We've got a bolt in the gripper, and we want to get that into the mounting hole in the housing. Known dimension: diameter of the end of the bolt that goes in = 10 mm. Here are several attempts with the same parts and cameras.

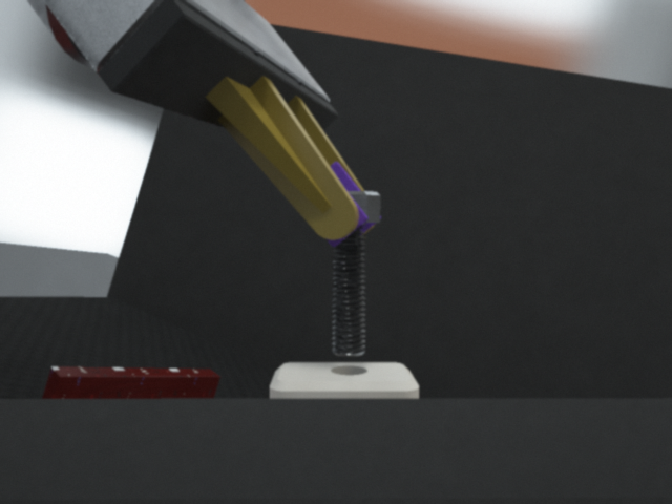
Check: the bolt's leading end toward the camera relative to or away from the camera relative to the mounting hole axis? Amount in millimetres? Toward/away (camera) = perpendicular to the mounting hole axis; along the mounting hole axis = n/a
0 mm
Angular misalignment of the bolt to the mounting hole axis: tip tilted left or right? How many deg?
0°
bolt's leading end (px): (348, 352)
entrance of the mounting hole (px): (349, 370)
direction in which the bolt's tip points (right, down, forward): [0.00, 1.00, 0.07]
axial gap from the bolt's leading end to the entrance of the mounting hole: 5 mm

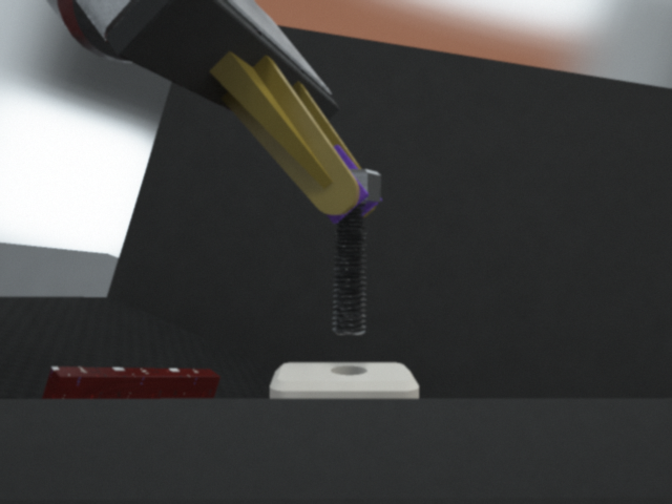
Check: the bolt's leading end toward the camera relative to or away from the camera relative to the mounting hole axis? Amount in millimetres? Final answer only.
0 mm
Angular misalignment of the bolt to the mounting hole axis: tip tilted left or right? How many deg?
0°
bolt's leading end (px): (349, 332)
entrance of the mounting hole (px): (349, 370)
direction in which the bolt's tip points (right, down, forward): [0.00, 1.00, 0.03]
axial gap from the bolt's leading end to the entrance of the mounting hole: 11 mm

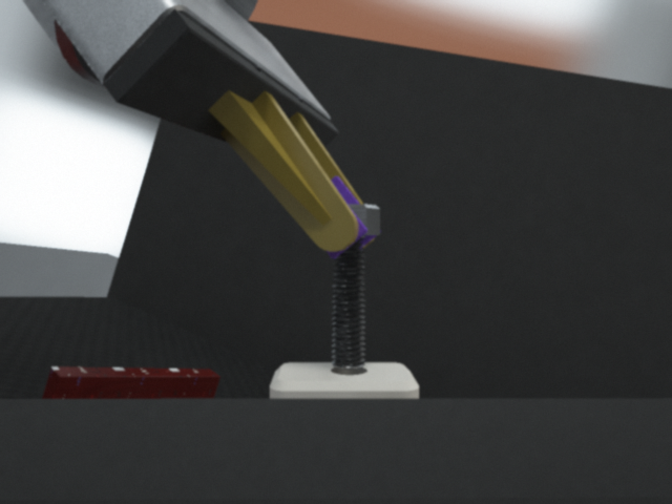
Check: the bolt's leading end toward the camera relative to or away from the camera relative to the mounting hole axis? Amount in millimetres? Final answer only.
0 mm
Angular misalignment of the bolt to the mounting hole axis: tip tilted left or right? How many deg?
0°
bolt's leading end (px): (348, 365)
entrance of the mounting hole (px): (349, 370)
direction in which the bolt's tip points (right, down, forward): [0.00, 1.00, 0.03]
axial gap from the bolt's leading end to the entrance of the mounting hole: 1 mm

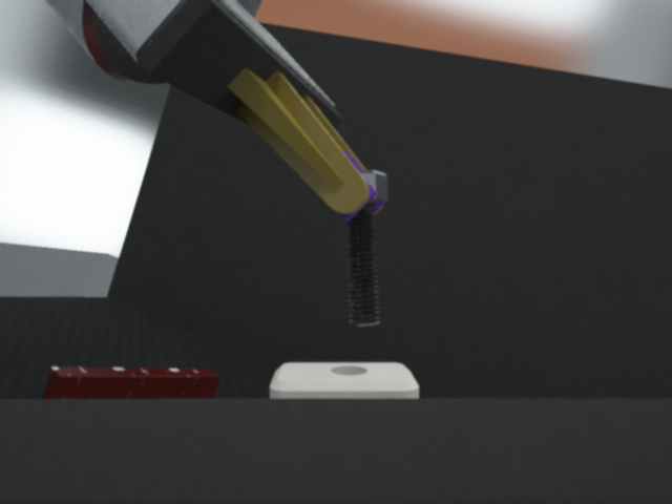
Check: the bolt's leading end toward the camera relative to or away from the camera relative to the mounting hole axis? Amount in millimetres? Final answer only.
10 mm away
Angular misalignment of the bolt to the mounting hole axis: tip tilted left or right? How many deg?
3° right
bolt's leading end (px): (364, 323)
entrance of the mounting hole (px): (349, 370)
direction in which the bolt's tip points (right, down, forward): [0.04, 1.00, -0.01]
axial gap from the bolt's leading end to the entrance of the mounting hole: 12 mm

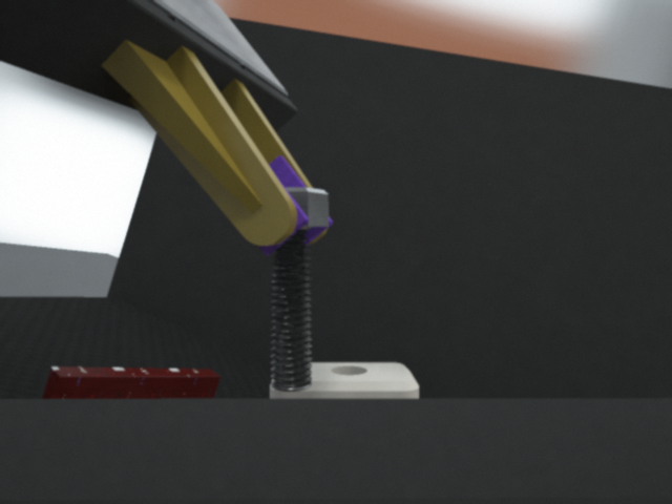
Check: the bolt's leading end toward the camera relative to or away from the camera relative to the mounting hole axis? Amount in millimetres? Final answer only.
28 mm toward
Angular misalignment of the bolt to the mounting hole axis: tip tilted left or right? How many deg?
0°
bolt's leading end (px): (291, 386)
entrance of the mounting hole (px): (349, 370)
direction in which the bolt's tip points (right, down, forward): [0.00, 1.00, 0.03]
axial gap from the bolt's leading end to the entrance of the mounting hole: 3 mm

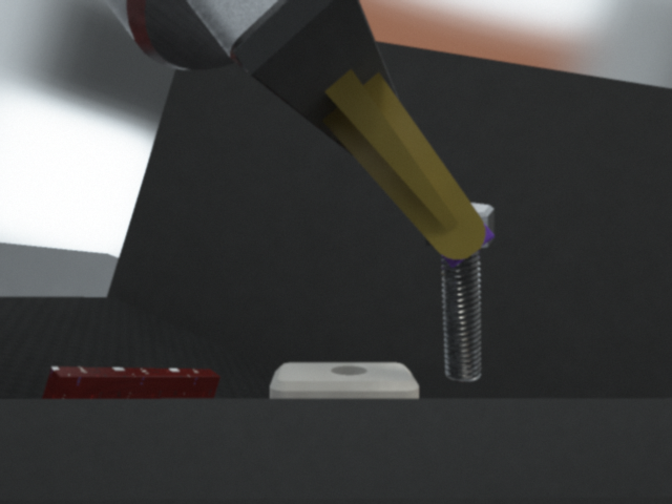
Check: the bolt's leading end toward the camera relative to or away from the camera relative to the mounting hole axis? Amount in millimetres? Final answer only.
5 mm toward
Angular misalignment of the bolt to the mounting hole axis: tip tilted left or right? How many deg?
3° right
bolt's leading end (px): (463, 374)
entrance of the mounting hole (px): (349, 370)
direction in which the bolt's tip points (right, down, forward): [0.09, 0.96, 0.27]
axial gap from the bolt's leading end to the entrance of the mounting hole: 1 mm

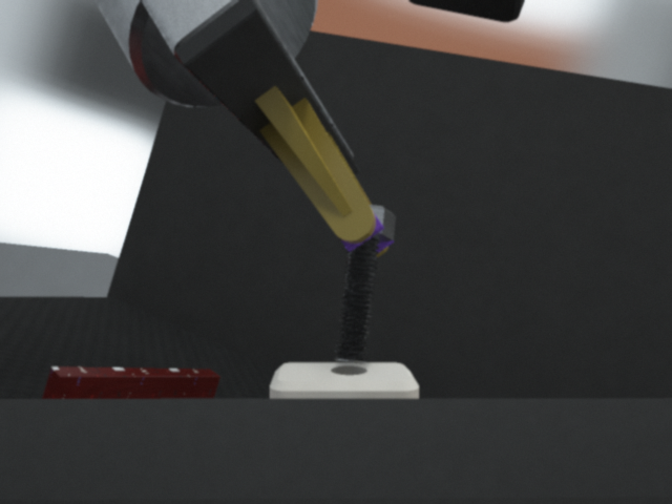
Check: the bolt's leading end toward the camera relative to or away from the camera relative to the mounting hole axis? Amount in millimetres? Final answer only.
2 mm away
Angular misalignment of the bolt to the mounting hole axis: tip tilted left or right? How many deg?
6° left
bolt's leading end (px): (350, 362)
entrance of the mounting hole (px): (349, 370)
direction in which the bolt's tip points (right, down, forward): [-0.12, 0.98, -0.17]
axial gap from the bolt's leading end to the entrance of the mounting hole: 2 mm

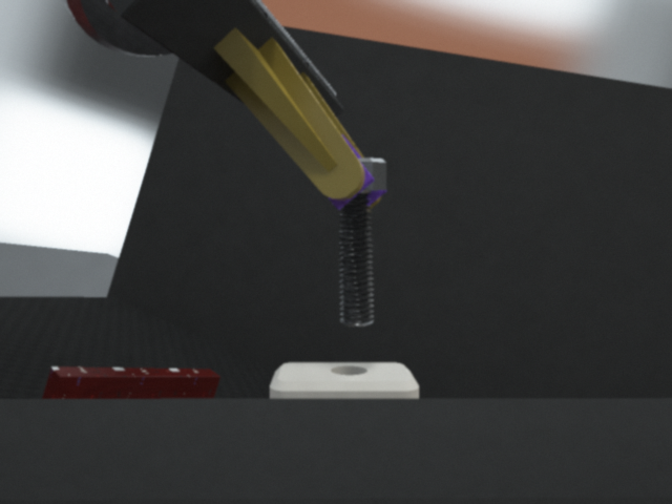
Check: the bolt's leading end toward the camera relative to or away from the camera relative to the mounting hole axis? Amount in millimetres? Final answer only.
1 mm toward
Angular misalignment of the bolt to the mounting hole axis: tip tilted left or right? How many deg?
1° right
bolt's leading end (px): (357, 322)
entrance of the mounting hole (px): (349, 370)
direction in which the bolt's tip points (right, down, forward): [0.02, 0.99, 0.13]
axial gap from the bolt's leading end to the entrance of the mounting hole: 14 mm
